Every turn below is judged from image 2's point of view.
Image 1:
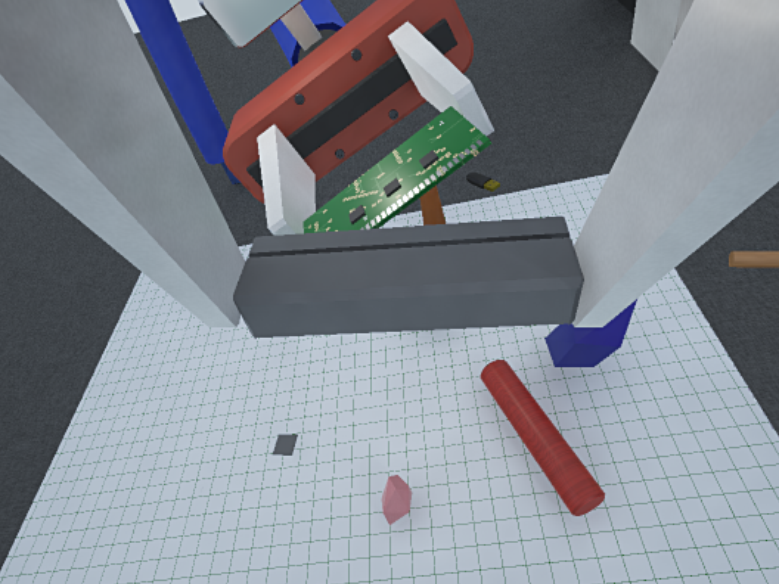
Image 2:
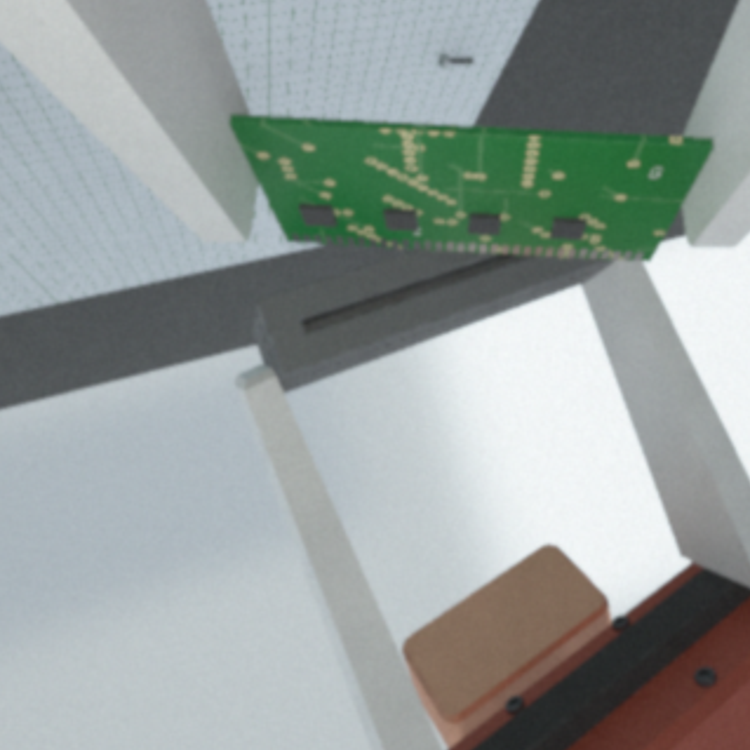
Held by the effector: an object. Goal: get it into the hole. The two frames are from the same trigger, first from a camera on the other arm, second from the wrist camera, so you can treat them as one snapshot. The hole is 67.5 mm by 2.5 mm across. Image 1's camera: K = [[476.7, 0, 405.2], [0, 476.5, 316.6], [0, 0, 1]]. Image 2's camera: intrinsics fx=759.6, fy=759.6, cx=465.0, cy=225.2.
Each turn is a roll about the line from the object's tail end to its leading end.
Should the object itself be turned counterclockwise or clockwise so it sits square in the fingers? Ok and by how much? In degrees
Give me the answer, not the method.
2.6 degrees counterclockwise
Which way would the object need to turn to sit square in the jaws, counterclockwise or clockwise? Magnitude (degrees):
2.6 degrees counterclockwise
